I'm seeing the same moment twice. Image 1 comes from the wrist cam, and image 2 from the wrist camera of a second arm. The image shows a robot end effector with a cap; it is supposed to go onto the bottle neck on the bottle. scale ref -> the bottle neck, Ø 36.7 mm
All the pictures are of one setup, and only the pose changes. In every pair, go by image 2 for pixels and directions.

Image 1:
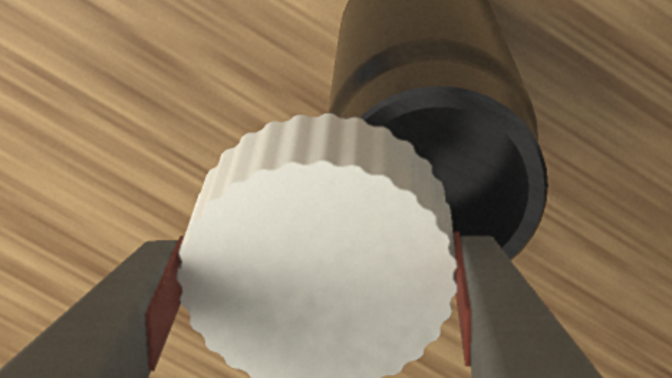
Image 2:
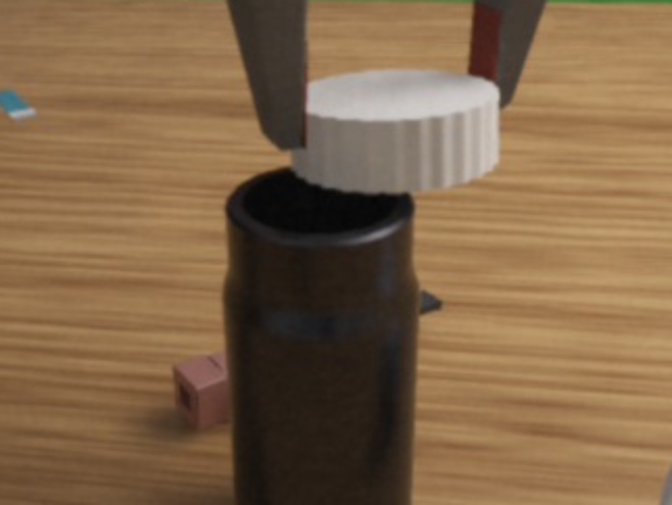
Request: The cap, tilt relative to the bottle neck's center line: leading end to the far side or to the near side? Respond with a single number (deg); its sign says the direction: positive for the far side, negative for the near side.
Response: -5

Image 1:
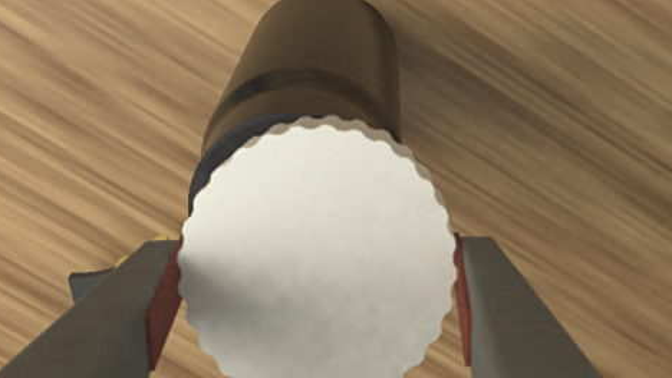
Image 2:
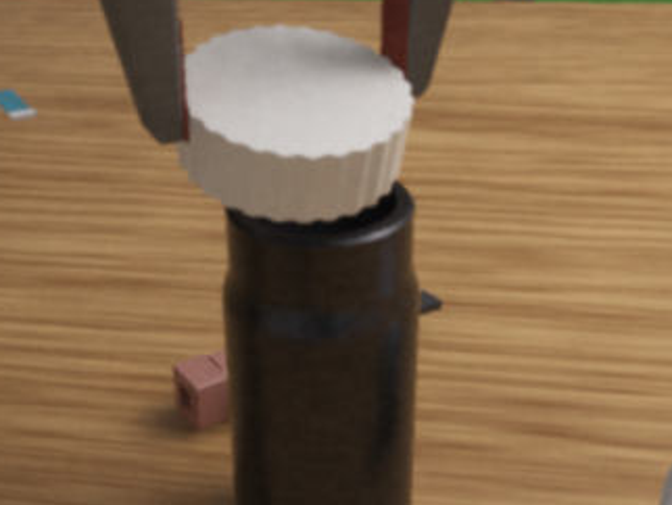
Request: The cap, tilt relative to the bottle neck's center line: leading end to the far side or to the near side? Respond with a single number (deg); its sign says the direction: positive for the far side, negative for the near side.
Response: 14

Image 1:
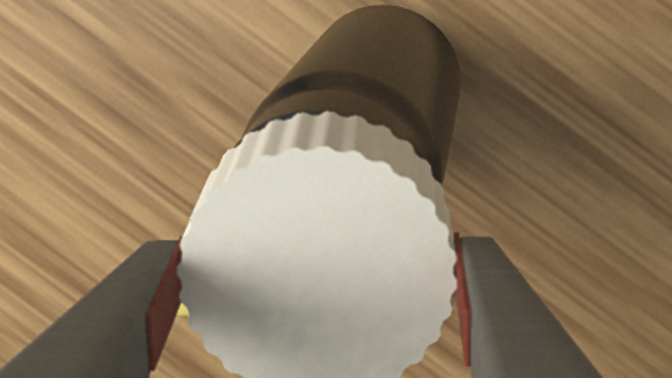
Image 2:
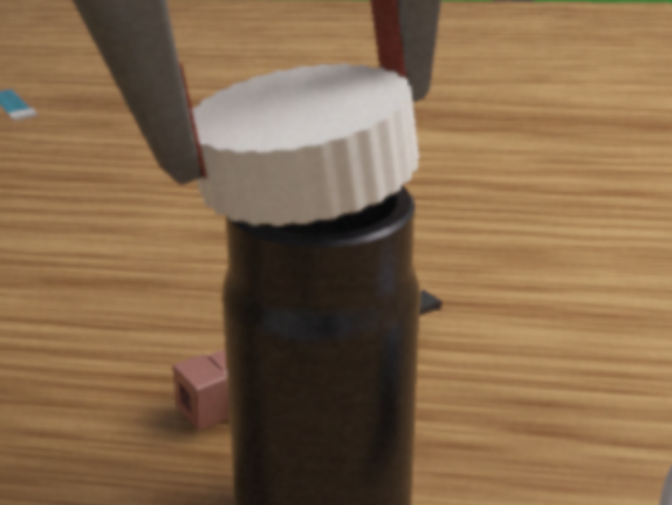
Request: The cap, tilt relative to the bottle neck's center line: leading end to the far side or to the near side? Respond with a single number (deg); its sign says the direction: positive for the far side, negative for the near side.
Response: 1
